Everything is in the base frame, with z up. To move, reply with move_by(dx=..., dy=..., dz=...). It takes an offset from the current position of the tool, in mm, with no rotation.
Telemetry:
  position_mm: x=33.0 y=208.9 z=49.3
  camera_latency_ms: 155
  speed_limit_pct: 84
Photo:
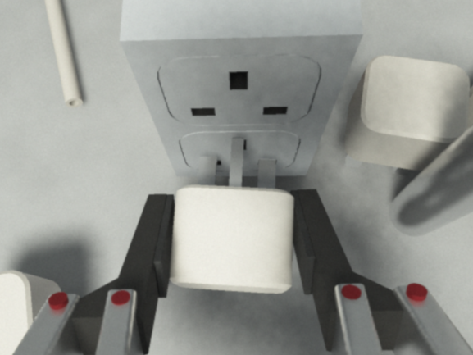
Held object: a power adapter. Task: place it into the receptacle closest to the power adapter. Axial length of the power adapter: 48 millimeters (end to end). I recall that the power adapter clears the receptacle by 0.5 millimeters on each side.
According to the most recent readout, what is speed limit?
84%
